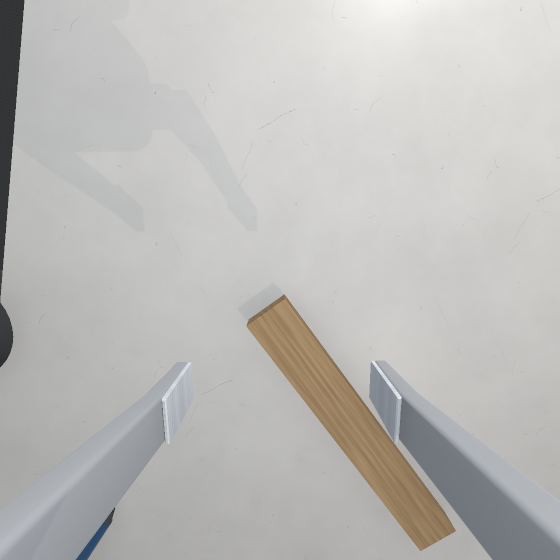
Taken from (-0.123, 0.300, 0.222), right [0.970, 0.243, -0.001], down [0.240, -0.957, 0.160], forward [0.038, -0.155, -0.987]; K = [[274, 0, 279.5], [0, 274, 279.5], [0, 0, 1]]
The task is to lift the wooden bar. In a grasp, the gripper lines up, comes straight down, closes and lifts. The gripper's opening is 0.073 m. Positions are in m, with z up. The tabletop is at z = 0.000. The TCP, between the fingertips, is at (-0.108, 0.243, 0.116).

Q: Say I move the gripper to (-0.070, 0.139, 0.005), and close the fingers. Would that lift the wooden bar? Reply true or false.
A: false

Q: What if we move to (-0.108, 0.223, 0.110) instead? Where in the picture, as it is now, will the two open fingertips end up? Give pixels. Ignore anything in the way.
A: (189, 411) and (351, 410)

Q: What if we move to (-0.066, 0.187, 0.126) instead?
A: (256, 537) and (432, 536)

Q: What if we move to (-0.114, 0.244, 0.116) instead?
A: (178, 373) and (355, 372)

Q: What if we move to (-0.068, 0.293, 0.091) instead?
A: (310, 278) and (461, 277)

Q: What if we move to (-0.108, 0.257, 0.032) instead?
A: (234, 300) and (337, 299)

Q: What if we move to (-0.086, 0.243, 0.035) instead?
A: (259, 327) and (362, 326)

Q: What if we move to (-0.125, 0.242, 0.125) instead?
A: (139, 385) and (332, 384)

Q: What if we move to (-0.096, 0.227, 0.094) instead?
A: (222, 390) and (367, 389)
